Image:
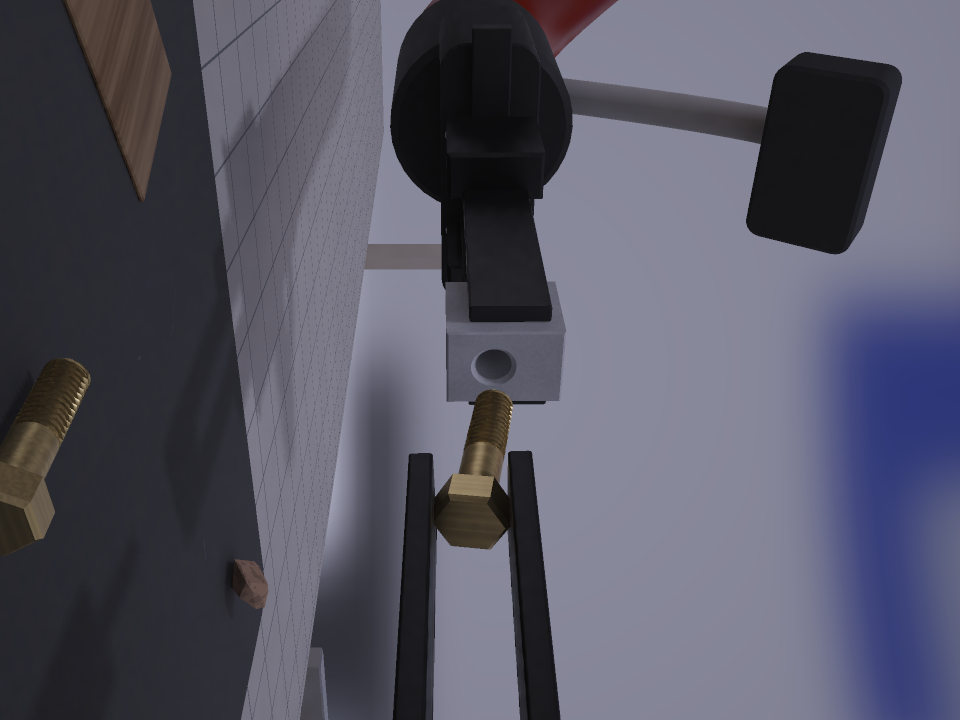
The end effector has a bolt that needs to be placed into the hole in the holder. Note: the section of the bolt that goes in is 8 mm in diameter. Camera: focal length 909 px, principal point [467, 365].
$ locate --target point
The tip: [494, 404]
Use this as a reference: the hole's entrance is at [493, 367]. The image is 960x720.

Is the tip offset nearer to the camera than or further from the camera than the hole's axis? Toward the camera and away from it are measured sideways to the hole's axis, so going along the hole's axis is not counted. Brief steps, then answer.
Tip at [494, 404], hole at [493, 367]
Gap along the axis ≈ 27.8 mm
Pushed straight in, it lands at [487, 332]
Its miss has a component of 35.3 px nearer to the camera
Scale that way ≈ 3.61 px/mm
Offset = 35.3 / 3.61 = 9.8 mm
So: Nearer

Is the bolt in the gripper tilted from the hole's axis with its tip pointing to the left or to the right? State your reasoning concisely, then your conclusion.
Tip at [494, 404]
30 mm back along its center line: [473, 505]
If it were straight, that would be at [503, 504]
The difference has a component of 29.7 px to the left
At about 5.66 px/mm, that's 29.7 / 5.66 = 5.2 mm
Its tail end leans asin(5.2 / 30) = 10° that way, so its tip points to the right
So: Right

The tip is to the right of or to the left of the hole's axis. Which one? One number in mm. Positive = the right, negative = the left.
-0.6
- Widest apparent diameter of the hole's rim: 36 px
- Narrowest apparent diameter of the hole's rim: 30 px
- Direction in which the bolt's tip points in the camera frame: [0.15, -0.56, 0.81]
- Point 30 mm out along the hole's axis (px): [501, 447]
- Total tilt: 10 deg
